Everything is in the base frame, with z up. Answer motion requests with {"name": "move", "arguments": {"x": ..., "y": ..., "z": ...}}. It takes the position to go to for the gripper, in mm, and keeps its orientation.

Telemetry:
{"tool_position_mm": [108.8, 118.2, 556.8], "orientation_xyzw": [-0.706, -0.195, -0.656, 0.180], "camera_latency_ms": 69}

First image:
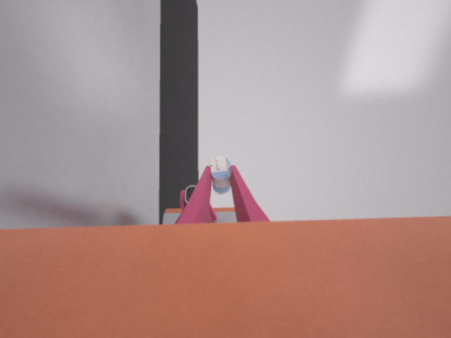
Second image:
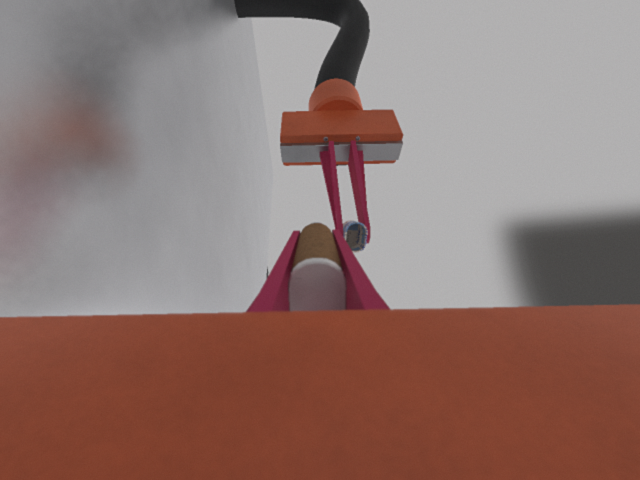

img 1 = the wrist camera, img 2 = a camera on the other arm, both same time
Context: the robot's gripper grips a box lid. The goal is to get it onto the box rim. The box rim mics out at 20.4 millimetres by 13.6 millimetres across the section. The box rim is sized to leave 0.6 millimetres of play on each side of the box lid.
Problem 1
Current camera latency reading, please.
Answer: 69 ms
